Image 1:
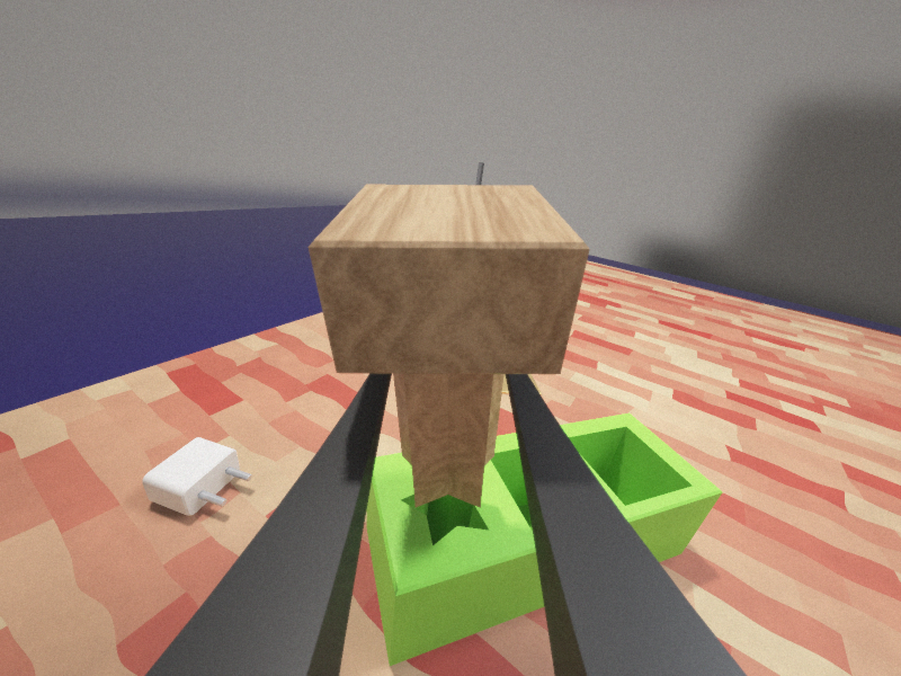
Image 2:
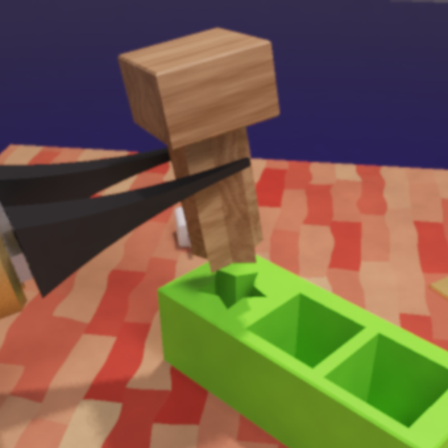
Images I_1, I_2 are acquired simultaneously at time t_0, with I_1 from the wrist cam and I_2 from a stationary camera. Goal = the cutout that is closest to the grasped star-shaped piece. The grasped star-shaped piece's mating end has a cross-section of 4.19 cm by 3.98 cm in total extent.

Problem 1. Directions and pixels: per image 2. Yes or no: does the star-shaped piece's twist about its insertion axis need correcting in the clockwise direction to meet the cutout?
No
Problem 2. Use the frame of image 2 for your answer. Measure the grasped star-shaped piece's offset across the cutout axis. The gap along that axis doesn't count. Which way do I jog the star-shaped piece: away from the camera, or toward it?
toward
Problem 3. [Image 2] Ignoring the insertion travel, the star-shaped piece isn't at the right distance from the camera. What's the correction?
Bring it closer to the camera.
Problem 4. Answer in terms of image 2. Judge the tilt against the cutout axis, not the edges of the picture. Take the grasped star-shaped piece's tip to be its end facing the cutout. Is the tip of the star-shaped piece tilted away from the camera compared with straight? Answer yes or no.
no
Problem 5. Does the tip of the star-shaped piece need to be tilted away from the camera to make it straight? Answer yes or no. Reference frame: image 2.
yes
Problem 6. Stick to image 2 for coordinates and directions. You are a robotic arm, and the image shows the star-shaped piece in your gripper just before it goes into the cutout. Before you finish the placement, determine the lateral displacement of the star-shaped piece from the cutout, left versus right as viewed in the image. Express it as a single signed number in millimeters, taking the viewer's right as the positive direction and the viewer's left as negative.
-1.7 mm
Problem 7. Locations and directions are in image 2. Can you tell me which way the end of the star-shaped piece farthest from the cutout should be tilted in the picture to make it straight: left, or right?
Right
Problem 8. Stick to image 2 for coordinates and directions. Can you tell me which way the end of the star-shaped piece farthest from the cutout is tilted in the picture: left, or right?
Left
